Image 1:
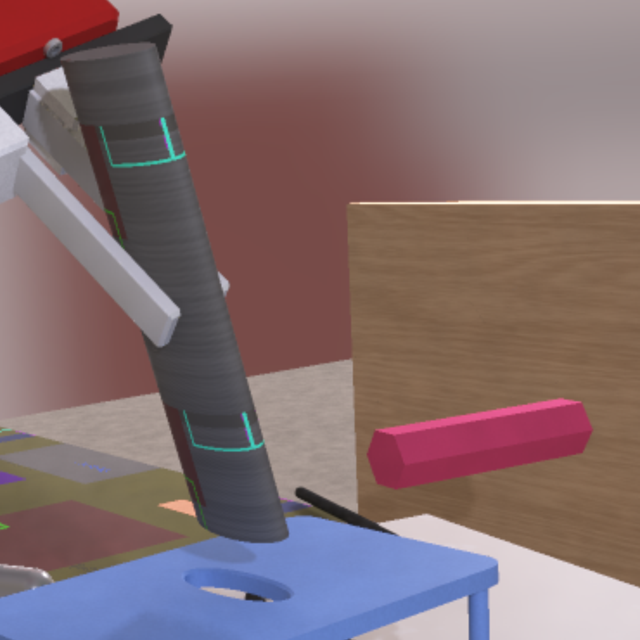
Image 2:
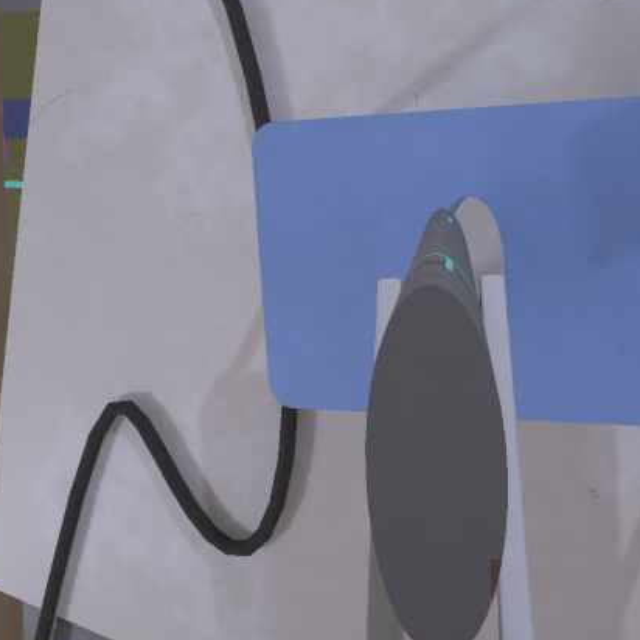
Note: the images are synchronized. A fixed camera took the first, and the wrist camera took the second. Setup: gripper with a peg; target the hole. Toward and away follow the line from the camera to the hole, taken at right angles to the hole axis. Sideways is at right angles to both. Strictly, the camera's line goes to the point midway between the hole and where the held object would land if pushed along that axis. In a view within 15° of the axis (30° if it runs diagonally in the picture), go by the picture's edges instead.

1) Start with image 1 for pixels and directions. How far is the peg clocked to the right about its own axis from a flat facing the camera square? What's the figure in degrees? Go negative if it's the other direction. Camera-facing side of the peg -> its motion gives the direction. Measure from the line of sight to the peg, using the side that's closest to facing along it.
+35.8

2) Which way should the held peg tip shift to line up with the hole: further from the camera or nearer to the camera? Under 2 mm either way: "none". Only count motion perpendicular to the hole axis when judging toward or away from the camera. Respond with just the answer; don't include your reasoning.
none

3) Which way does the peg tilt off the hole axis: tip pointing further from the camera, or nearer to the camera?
Further

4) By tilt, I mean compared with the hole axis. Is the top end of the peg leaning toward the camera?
Yes

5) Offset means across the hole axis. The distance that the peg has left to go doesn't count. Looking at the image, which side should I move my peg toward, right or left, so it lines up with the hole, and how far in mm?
Left, 2.1 mm

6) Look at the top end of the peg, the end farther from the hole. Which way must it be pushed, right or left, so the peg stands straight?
Right
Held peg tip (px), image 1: (242, 525)
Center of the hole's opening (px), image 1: (236, 584)
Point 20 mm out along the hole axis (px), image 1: (232, 502)
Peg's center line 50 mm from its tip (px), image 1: (187, 334)
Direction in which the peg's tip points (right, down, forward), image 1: [0.26, 0.90, 0.35]
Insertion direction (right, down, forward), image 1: [0.06, 0.99, 0.16]
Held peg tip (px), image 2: (445, 278)
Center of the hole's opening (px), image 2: (472, 270)
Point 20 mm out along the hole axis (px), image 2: (447, 285)
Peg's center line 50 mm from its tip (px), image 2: (443, 321)
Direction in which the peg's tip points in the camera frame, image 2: [0.02, -0.06, 1.00]
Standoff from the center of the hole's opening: 13.8 mm
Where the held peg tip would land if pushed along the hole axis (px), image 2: (462, 268)
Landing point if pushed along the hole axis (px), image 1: (244, 582)
